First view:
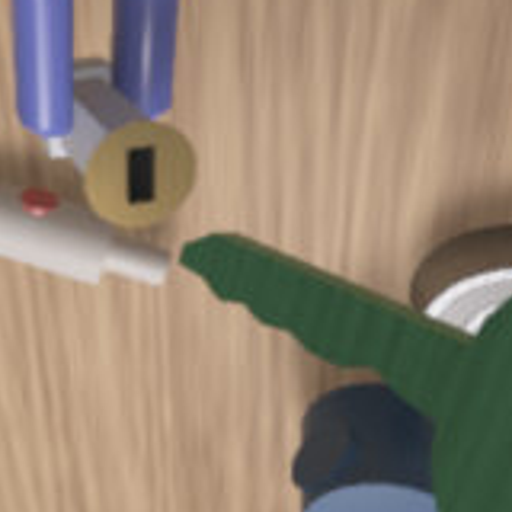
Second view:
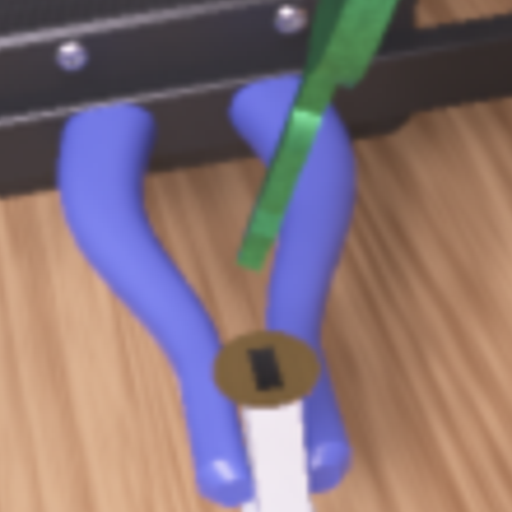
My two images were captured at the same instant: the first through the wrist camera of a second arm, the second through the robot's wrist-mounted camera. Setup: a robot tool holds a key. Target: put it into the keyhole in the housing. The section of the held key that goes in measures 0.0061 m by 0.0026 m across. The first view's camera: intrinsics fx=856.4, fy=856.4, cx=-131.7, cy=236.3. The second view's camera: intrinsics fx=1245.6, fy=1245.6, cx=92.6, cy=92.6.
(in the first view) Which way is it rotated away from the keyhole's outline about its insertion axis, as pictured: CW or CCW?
CW

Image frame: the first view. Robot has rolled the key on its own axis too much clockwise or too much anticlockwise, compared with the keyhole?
clockwise

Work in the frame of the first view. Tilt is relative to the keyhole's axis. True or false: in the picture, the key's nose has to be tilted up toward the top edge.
True

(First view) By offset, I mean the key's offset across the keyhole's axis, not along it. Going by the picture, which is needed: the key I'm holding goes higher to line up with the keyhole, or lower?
higher

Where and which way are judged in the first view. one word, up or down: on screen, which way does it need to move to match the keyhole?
up

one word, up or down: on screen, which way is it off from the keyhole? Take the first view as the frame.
down

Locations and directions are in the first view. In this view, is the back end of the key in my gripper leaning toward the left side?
No
